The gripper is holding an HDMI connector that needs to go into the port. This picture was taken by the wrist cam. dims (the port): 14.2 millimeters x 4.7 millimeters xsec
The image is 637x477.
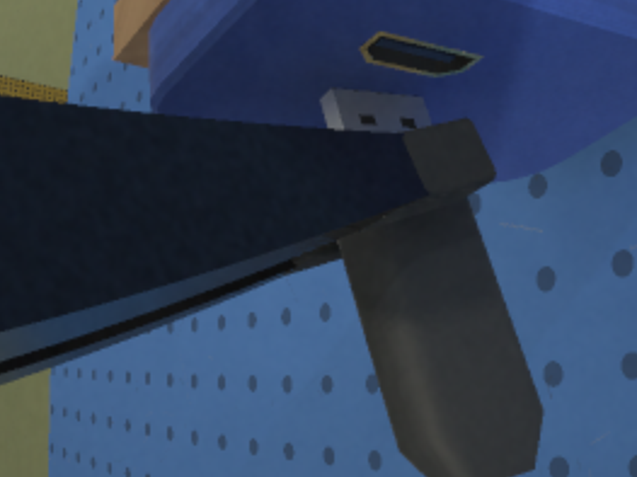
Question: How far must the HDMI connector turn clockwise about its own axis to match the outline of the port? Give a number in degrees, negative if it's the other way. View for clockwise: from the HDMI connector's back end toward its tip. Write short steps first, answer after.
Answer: Across its tip, its midline runs from (321, 95) to (411, 104)
Matched to the port, that would run from (321, 95) to (411, 104)
So it's rolled about 0°
Answer: 0

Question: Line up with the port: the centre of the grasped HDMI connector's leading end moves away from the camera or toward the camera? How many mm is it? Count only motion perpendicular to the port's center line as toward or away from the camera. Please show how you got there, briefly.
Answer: Tip at (368, 100), port at (417, 57)
Gap along the axis ≈ 0.9 mm
Pushed straight in, it lands at (367, 94)
Its miss has a component of 26.9 px away from the camera
Scale that way ≈ 3.89 px/mm
Offset = 26.9 / 3.89 = 6.9 mm
Answer: Toward, 6.9 mm

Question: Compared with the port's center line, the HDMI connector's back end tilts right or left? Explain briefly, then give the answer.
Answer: Tip at (368, 100)
30 mm back along its center line: (441, 331)
If it were straight, that would be at (409, 338)
The difference has a component of 32.7 px right
At about 9.26 px/mm, that's 32.7 / 9.26 = 3.5 mm
Its back end leans asin(3.5 / 30) = 7° that way, so its tip points left
Answer: Right

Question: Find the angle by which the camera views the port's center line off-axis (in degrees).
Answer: 61 degrees
